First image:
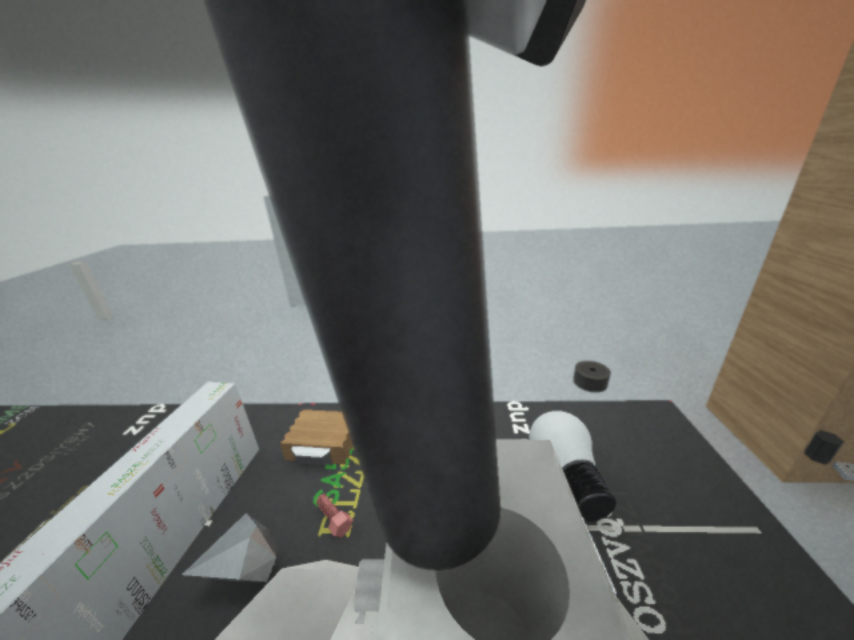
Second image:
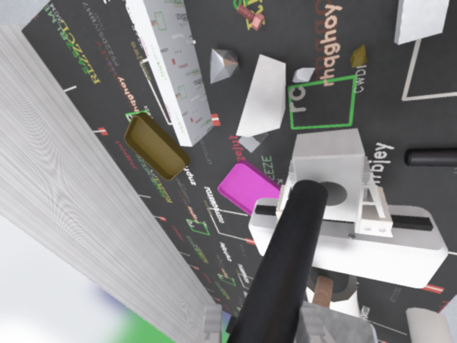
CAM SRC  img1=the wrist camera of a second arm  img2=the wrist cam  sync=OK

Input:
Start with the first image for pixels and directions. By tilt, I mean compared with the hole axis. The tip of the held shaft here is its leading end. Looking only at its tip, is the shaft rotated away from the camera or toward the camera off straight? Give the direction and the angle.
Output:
Away from the camera, 2.6°
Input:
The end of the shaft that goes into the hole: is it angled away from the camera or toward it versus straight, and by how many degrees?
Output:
Away from the camera, 2.6°
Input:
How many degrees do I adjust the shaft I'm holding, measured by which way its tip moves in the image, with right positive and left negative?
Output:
-8.6°
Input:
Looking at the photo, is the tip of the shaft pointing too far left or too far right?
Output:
It's pointing too far right.
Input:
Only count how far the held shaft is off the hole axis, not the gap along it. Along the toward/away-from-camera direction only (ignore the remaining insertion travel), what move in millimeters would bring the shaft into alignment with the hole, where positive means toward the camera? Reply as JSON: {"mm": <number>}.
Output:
{"mm": 4.4}
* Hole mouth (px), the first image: (500, 567)
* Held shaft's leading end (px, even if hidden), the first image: (440, 510)
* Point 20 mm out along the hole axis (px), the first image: (516, 483)
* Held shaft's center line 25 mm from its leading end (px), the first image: (418, 399)
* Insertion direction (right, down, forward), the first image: [-0.02, 0.89, 0.45]
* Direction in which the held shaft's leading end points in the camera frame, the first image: [0.14, 0.88, 0.46]
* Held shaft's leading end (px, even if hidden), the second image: (310, 190)
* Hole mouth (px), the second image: (327, 194)
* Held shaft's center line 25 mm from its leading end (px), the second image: (300, 221)
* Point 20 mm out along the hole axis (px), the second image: (328, 218)
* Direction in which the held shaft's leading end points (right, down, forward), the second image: [0.50, -0.60, 0.62]
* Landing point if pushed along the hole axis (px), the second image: (310, 186)
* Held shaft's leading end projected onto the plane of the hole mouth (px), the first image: (439, 525)
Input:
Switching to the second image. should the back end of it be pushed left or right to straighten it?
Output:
right
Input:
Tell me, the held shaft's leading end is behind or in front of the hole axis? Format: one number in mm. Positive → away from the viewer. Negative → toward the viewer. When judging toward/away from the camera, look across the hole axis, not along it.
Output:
-6.2
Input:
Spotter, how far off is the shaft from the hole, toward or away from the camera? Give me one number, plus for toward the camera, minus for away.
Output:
+6.2 mm
